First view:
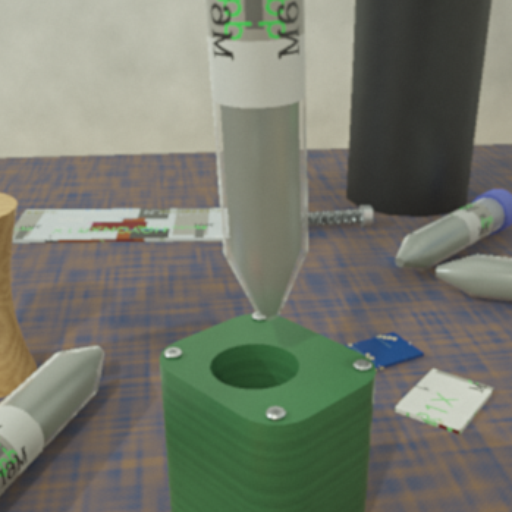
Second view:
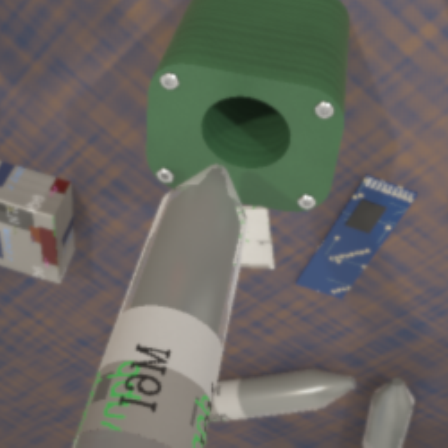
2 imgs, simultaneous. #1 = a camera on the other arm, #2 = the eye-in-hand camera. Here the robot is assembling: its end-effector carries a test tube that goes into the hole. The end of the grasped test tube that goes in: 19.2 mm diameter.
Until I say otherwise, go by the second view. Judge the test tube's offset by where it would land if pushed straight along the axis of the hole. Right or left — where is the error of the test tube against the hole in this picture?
Left
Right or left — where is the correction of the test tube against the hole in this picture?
Right
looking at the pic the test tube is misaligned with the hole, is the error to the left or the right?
to the left
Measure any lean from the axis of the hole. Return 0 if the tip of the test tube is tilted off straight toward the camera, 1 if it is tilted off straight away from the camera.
1
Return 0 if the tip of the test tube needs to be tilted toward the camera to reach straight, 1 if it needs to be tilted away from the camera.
0
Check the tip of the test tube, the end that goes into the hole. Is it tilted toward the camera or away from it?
Away from it
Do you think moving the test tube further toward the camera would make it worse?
No
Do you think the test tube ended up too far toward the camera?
No
